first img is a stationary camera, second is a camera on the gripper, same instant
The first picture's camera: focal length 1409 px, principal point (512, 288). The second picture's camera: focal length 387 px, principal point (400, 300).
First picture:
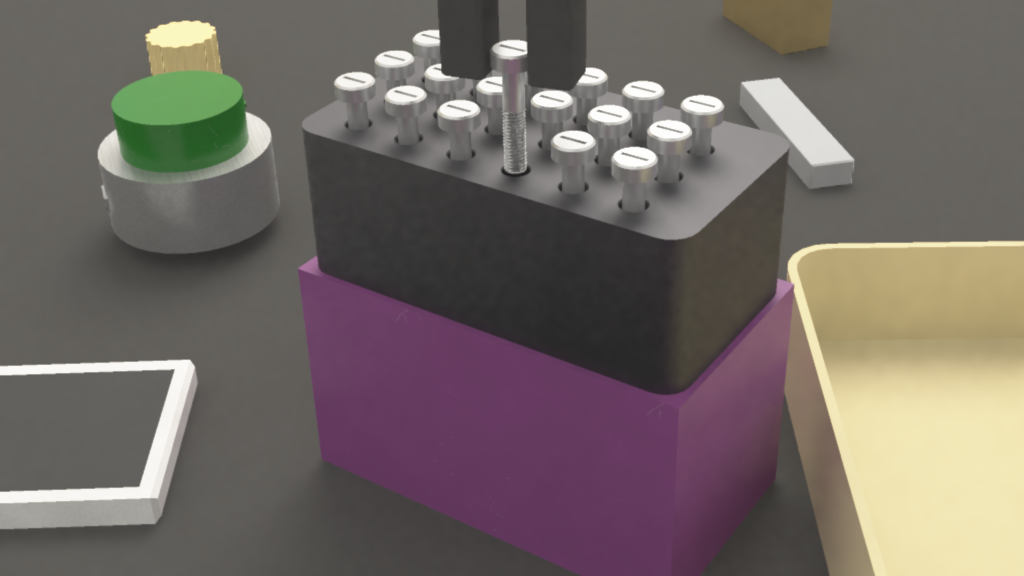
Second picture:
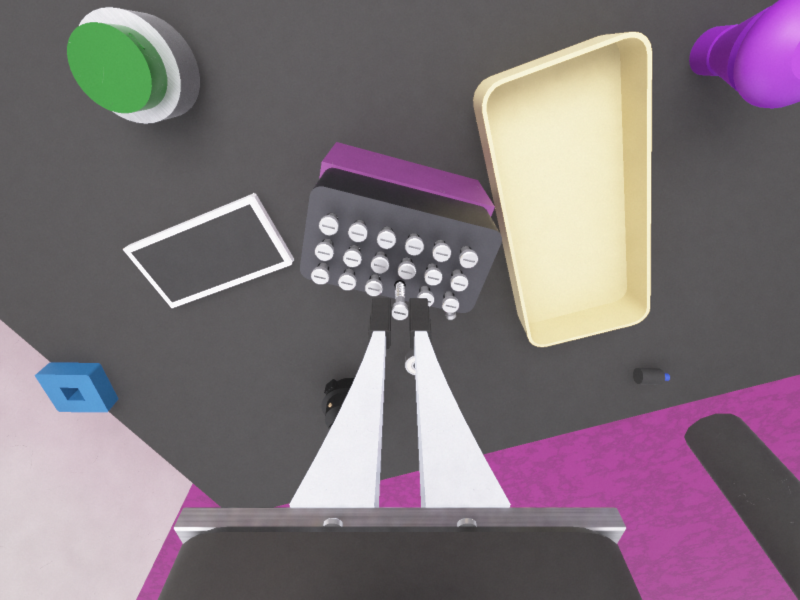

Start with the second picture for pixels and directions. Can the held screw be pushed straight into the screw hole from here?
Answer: Yes. It's lined up and straight, so push it straight in.
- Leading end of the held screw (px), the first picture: (515, 169)
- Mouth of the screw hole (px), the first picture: (515, 169)
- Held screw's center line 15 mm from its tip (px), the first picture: (513, 107)
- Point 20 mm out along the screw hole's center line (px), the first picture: (513, 86)
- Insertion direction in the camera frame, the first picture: [0.02, 0.84, 0.54]
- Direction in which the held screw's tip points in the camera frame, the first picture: [0.02, 0.85, 0.53]
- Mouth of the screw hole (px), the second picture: (399, 285)
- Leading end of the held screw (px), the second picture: (400, 285)
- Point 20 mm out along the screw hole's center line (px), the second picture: (399, 303)
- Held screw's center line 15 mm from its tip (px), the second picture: (400, 299)
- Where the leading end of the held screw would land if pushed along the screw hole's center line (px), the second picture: (400, 285)
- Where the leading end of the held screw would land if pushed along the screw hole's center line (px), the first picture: (515, 170)

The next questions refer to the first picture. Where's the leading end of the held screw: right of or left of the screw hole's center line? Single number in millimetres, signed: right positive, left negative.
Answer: -0.1
